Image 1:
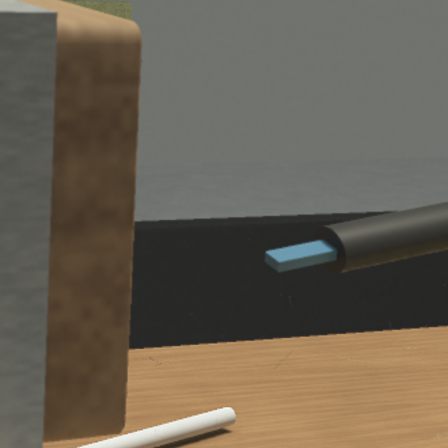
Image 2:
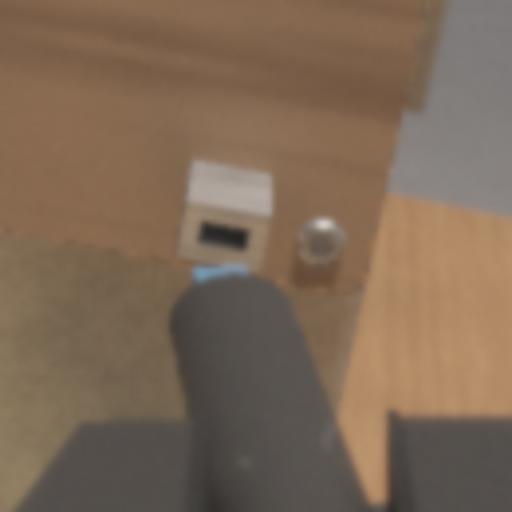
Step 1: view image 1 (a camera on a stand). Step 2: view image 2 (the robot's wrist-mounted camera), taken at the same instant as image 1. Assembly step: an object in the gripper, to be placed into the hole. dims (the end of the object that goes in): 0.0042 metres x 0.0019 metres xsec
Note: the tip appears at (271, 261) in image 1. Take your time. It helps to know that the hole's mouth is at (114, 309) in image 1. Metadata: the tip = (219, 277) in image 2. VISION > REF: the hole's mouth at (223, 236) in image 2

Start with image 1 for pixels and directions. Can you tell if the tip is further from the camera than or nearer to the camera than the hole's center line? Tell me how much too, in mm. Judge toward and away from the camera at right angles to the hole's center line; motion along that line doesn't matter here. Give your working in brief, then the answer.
Image 1: tip at (271, 261), hole at (114, 309)
Image 2: tip at (219, 277), hole at (223, 236)
Let g be the gap along the axis, d the offset away from image 1's camera, and s the offset downward in image 1
s ≈ -5.8 mm
In image 1 it looks 26.2 mm out along the axis: 0.93 g - 0.38 d = 26.2
In image 2 it looks -0.1 mm across the axis (right is positive): 0.93 d - 0.37 s = -0.1
Solving: g = 27.2 mm, d = -2.4 mm
=> Nearer, 2.4 mm

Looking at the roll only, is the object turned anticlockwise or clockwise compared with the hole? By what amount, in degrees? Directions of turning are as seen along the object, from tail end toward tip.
Anticlockwise, 12°

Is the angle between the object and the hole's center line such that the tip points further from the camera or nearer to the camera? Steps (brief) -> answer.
Tip at (271, 261)
30 mm back along its center line: (416, 231)
If it were straight, that would be at (425, 251)
The difference has a component of 6.4 px further from the camera
At about 3.09 px/mm, that's 6.4 / 3.09 = 2.1 mm
Its tail end leans asin(2.1 / 30) = 4° that way, so its tip points nearer to the camera
=> Nearer

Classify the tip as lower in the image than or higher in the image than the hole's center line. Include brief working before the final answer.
Tip at (271, 261), hole at (114, 309)
Gap along the axis ≈ 27.2 mm
Pushed straight in, it lands at (118, 272)
Its miss has a component of 37.0 px toward the top of the picture
Scale that way ≈ 6.36 px/mm
Offset = 37.0 / 6.36 = 5.8 mm
=> Higher
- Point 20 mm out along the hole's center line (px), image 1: (228, 300)
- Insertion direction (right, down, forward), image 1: [-0.87, 0.04, -0.49]
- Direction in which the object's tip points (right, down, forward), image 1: [-0.82, 0.15, -0.55]
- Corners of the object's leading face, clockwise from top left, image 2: (193, 267), (244, 265), (245, 287), (193, 289)
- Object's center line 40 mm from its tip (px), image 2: (272, 459)
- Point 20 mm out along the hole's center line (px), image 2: (216, 316)
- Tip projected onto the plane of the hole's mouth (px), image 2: (228, 173)
